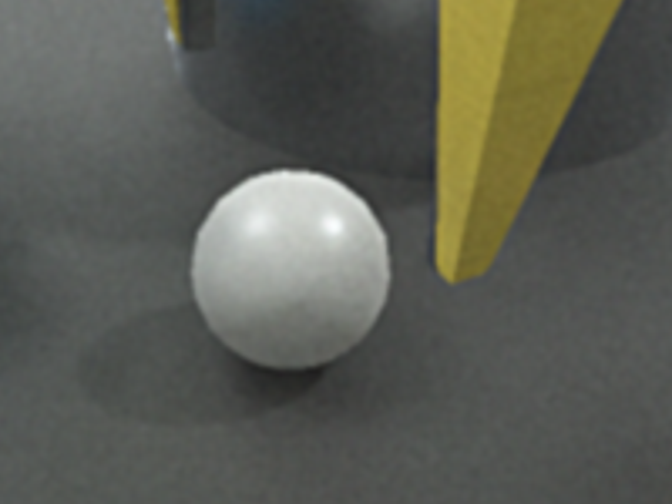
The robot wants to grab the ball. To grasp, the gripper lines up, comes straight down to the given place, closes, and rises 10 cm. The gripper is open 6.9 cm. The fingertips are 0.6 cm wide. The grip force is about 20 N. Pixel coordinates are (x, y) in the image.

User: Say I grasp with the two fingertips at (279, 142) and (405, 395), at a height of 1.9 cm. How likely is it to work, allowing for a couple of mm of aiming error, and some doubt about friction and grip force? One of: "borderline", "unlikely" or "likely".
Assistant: borderline
